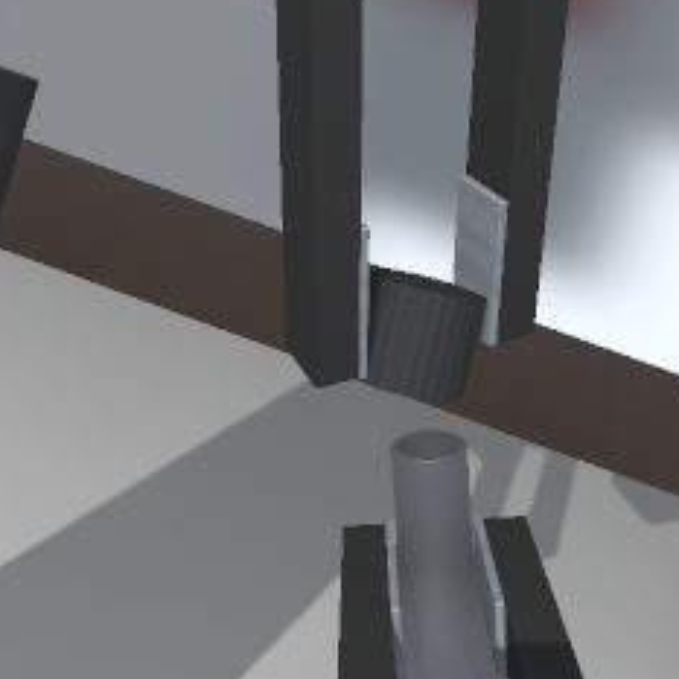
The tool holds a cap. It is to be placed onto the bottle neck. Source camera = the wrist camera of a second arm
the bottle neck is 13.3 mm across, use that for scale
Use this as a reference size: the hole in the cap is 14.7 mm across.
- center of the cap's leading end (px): (402, 381)
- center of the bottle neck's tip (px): (428, 444)
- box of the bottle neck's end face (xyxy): [390, 429, 467, 460]
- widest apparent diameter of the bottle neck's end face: 77 px
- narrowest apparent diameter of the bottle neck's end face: 31 px
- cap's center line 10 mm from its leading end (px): (417, 323)
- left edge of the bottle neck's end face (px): (390, 446)
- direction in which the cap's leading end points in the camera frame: [-0.23, 0.97, 0.08]
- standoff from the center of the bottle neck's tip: 13.7 mm
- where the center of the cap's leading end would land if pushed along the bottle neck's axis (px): (407, 460)
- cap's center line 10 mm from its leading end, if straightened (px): (399, 323)

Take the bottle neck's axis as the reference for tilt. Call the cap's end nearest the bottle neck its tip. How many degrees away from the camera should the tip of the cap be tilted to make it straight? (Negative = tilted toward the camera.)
6°

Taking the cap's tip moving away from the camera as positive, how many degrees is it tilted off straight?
-6°

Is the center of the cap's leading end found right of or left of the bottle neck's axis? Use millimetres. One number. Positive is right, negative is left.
-3.7

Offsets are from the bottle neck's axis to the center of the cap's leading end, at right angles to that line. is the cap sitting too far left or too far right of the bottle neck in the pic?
too far left

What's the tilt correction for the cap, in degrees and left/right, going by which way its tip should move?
17° right

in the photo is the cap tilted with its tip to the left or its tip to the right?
left

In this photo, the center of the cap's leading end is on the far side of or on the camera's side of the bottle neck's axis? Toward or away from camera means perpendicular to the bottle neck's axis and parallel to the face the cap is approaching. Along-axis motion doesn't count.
camera's side
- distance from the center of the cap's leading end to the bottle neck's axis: 7.1 mm
